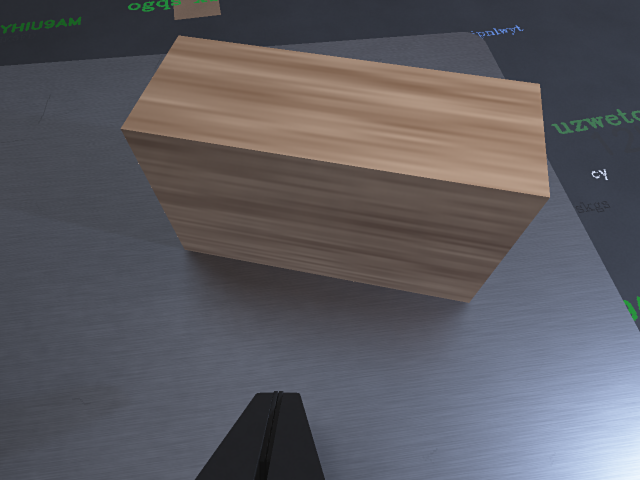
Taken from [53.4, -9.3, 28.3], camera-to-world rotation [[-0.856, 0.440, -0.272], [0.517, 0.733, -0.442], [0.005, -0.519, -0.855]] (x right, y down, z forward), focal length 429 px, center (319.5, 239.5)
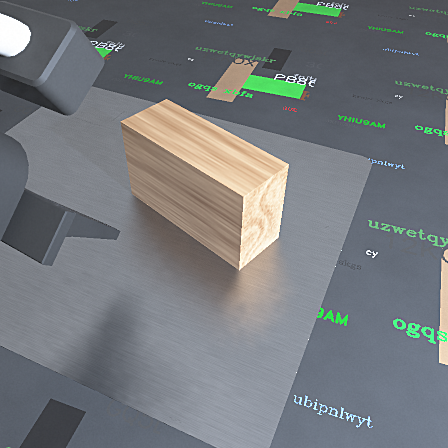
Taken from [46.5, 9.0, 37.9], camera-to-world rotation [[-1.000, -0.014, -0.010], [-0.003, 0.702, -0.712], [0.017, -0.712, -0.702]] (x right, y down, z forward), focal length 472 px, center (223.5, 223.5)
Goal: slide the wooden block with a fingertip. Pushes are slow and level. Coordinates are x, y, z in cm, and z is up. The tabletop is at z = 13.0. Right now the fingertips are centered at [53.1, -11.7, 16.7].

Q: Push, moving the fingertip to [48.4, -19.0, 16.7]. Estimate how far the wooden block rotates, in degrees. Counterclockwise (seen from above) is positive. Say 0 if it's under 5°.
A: -27
